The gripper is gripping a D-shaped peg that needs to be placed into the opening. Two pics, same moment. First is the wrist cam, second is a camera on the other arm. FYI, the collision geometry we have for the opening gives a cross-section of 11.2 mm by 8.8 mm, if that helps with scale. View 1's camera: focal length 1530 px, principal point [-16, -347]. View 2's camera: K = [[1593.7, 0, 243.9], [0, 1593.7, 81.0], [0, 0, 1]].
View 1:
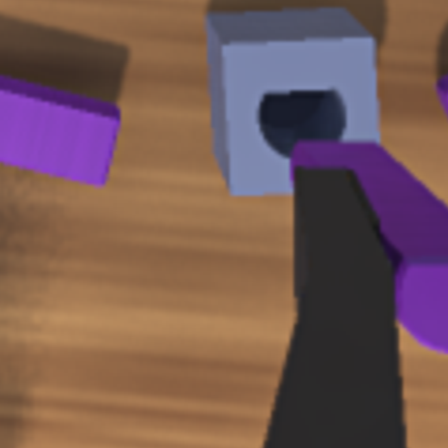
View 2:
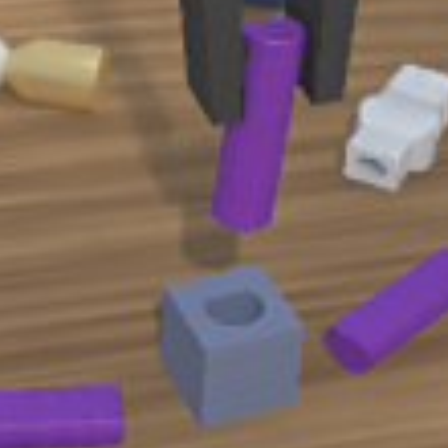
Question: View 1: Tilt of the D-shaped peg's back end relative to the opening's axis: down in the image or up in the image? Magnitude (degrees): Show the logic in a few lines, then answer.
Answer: Tip at [335, 167]
30 mm back along its center line: [428, 264]
If it were straight, that would be at [401, 267]
The difference has a component of 2.8 px up in the image
At about 10.84 px/mm, that's 2.8 / 10.84 = 0.3 mm
Its back end leans asin(0.3 / 30) = 1° that way, so its tip points down in the image
Answer: 1° up

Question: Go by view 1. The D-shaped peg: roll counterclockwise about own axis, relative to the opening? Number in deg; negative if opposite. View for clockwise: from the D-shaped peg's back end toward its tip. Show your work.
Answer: Across its tip, its midline runs from [292, 168] to [377, 167]
Matched to the opening, that would run from [293, 170] to [377, 164]
So it's rolled about 3° clockwise
Answer: -3

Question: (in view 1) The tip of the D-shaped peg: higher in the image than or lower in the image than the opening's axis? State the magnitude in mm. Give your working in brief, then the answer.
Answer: Tip at [335, 167], opening at [302, 116]
Gap along the axis ≈ 20.3 mm
Pushed straight in, it lands at [302, 117]
Its miss has a component of 0.7 px down in the image
Scale that way ≈ 8.0 px/mm
Offset = 0.7 / 8.0 = 0.1 mm
Answer: 0.1 mm lower

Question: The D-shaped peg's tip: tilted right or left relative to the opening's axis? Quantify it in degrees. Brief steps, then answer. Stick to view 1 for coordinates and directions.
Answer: Tip at [335, 167]
30 mm back along its center line: [428, 264]
If it were straight, that would be at [401, 267]
The difference has a component of 26.7 px right
At about 10.81 px/mm, that's 26.7 / 10.81 = 2.5 mm
Its back end leans asin(2.5 / 30) = 5° that way, so its tip points left
Answer: 5° left
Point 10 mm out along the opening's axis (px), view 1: [317, 139]
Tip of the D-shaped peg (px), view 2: [241, 215]
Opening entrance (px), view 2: [233, 305]
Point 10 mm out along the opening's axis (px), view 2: [237, 261]
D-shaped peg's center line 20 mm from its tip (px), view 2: [258, 116]
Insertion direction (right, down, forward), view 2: [-0.07, 0.85, 0.52]
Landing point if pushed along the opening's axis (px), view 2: [233, 306]

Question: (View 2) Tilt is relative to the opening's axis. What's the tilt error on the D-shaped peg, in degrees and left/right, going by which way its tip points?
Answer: 4° left

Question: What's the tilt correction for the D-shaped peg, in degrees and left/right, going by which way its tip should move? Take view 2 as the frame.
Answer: 4° right
